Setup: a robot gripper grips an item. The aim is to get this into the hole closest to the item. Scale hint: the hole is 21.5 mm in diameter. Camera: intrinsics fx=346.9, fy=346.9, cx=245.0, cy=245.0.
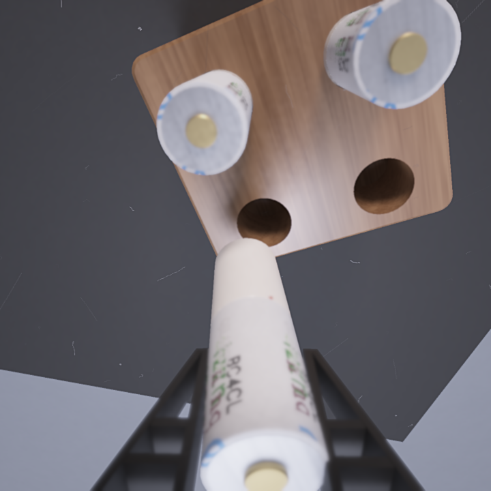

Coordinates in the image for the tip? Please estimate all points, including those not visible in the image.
[245, 265]

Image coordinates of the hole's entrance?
[264, 223]

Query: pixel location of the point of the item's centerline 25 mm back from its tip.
[249, 309]

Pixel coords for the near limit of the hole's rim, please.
[265, 198]

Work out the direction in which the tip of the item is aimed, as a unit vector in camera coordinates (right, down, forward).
[-0.05, -0.43, 0.90]

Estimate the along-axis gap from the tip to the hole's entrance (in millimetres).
21.4 mm

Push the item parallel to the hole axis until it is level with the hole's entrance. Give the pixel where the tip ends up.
[248, 236]

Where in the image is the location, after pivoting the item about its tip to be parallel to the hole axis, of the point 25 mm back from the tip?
[241, 314]

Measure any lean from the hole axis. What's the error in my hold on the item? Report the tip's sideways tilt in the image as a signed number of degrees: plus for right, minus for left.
-5°

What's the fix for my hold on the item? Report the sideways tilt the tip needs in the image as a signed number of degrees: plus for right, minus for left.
5°

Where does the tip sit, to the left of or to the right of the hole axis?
Left

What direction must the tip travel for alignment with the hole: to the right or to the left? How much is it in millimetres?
Right, 6.2 mm

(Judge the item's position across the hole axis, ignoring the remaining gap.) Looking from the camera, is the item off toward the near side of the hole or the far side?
Far side

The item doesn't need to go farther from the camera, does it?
No, it doesn't.

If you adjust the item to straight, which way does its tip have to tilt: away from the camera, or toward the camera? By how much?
Toward the camera, 4 degrees
